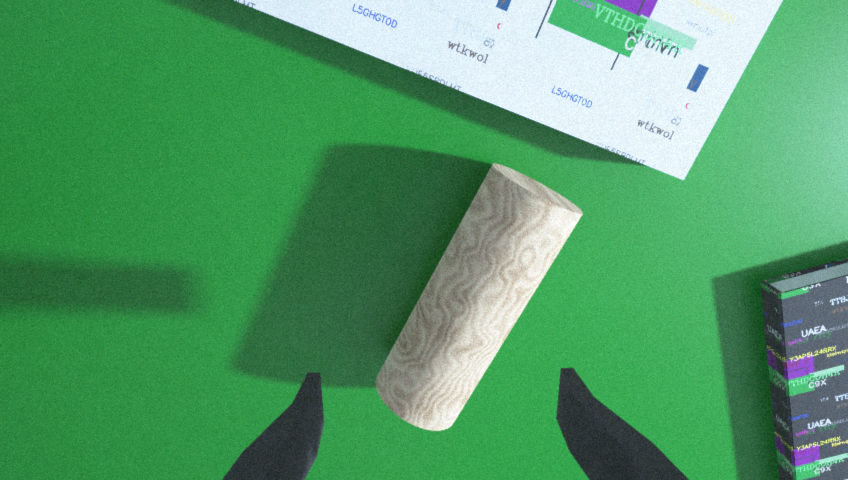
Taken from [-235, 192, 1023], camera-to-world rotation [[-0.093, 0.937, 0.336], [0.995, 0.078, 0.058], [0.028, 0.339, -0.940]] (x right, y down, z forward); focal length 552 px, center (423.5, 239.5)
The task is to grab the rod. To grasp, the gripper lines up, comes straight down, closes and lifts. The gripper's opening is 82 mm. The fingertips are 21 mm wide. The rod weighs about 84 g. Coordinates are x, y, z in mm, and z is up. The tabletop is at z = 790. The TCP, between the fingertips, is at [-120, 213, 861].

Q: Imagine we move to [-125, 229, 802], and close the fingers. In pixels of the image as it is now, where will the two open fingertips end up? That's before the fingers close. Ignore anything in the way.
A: [378, 310] and [561, 307]

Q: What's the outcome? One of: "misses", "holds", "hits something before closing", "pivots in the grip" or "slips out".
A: holds

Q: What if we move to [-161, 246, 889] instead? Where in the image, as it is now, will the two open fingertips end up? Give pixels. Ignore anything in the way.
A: [430, 343] and [723, 338]

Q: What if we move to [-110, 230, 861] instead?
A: [368, 425] and [598, 421]

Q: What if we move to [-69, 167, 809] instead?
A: [235, 417] and [413, 413]

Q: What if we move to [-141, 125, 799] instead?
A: [138, 255] and [330, 253]

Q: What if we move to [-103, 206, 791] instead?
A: [326, 338] and [499, 335]

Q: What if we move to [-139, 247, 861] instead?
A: [424, 358] and [664, 354]
